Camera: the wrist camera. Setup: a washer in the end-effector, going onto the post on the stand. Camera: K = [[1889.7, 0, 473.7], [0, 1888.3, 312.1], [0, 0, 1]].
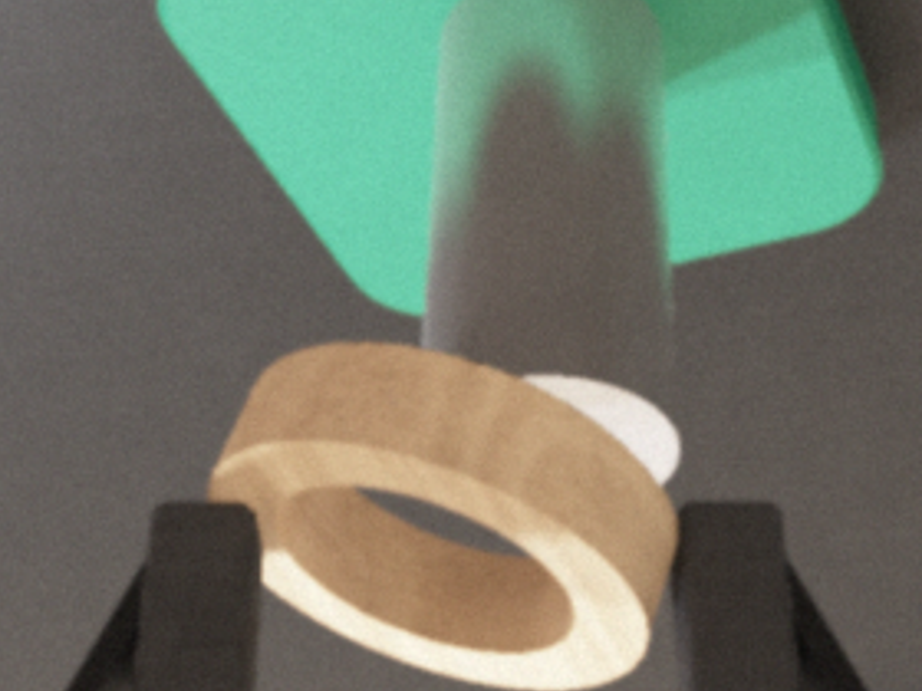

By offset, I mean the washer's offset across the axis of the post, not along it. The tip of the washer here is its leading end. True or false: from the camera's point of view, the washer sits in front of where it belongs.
True
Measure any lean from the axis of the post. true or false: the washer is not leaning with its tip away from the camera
true
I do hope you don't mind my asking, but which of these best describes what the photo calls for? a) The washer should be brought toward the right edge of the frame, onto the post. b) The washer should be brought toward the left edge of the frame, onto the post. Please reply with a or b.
a
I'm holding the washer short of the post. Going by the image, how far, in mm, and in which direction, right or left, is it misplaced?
5.3 mm, left
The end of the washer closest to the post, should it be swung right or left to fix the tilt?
It should be swung left.
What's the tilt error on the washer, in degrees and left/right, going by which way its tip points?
17° right
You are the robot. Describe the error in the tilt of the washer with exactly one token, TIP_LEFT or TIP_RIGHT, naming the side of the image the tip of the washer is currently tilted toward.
TIP_RIGHT
